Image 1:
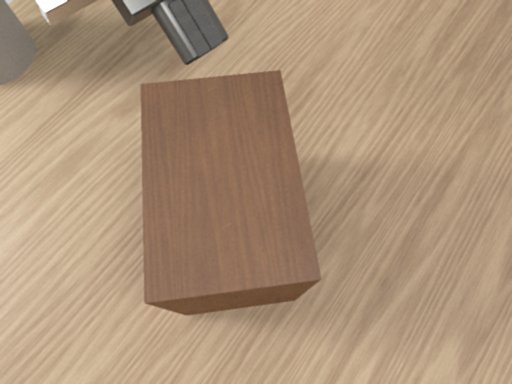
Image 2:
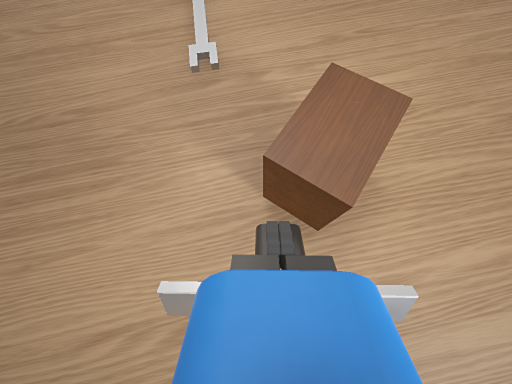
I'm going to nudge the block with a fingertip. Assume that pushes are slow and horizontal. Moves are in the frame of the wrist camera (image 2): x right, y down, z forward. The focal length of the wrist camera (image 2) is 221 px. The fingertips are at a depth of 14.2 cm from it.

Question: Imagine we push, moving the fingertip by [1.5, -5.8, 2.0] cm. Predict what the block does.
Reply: It slides, and turns clockwise by about 15° (seen from above).
